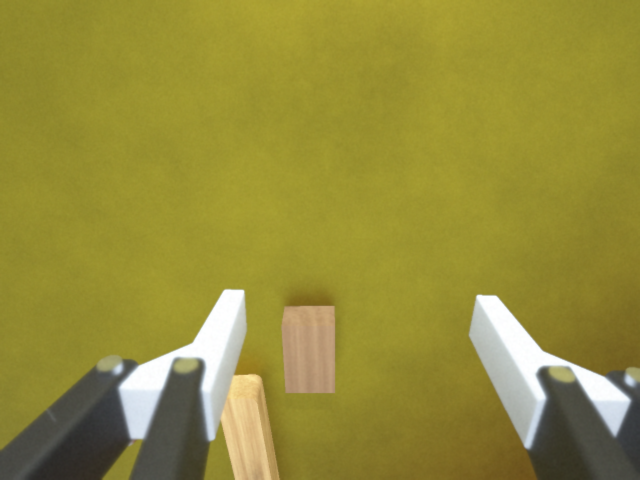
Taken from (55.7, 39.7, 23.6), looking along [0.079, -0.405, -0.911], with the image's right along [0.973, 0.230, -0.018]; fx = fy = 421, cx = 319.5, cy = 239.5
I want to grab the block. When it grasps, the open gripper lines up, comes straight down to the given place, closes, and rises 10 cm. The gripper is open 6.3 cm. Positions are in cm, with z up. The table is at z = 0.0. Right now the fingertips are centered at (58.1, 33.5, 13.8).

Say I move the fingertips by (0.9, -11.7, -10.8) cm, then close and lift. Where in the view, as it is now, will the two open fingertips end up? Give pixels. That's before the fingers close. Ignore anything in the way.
(261, 368) and (361, 370)

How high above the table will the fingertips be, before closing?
3.0 cm

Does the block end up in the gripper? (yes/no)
no

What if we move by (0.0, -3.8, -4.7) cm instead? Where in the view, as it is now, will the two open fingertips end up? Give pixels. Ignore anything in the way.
(251, 320) and (402, 324)

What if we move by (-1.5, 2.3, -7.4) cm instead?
(249, 156) and (402, 159)

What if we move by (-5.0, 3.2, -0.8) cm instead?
(78, 150) and (323, 155)

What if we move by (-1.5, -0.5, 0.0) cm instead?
(189, 313) and (415, 319)

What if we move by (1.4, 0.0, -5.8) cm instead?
(304, 237) and (460, 240)

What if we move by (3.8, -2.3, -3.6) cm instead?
(348, 327) and (512, 330)
